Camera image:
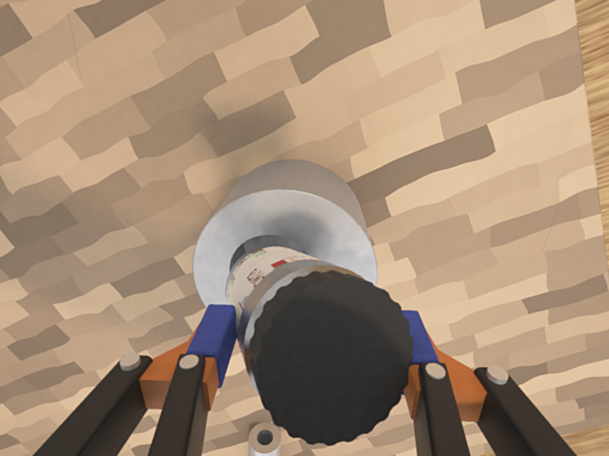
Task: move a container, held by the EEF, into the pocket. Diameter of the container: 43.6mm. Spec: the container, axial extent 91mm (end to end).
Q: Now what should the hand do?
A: Tilt the container's tail end 13° to the left and 26° further from the camera, pivoting on its leading end. Shift the container 1.0 mm to the left and 1.0 mm further from the camera. Then slide it straight in.
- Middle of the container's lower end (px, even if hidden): (269, 288)
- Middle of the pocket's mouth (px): (271, 272)
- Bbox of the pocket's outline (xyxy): [229, 235, 313, 307]
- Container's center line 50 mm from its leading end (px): (296, 315)
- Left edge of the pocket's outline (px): (229, 263)
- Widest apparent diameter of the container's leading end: 81 px
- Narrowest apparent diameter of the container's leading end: 76 px
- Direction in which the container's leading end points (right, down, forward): [-0.29, -0.03, 0.96]
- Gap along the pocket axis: 16.0 mm
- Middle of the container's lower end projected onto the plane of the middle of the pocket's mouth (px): (273, 271)
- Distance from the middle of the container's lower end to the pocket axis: 1.4 mm
